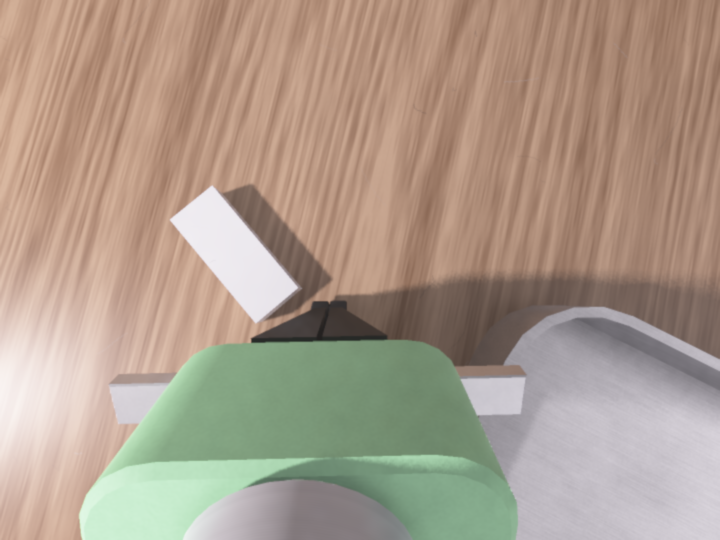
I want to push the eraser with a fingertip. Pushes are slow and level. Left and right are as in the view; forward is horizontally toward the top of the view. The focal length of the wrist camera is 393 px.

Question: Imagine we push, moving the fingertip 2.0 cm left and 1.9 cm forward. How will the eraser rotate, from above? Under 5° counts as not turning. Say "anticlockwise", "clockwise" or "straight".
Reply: anticlockwise
